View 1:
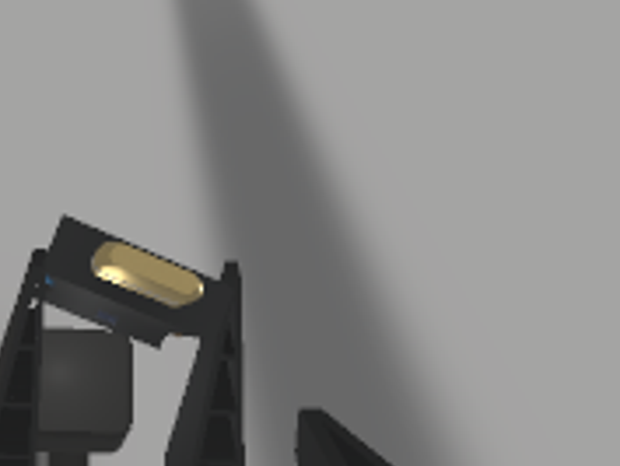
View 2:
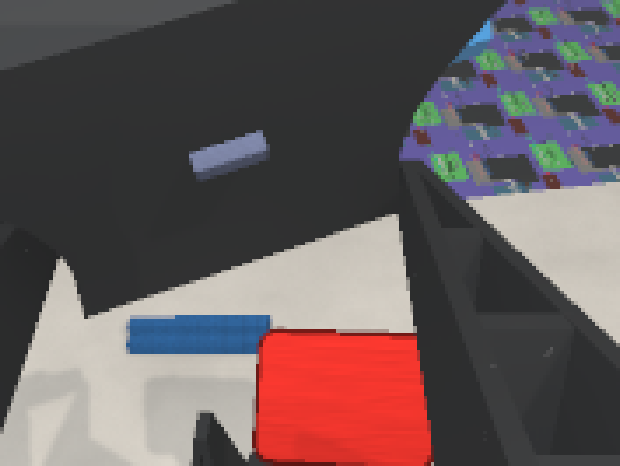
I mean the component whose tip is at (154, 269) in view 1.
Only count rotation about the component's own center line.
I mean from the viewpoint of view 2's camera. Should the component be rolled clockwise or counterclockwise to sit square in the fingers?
Clockwise
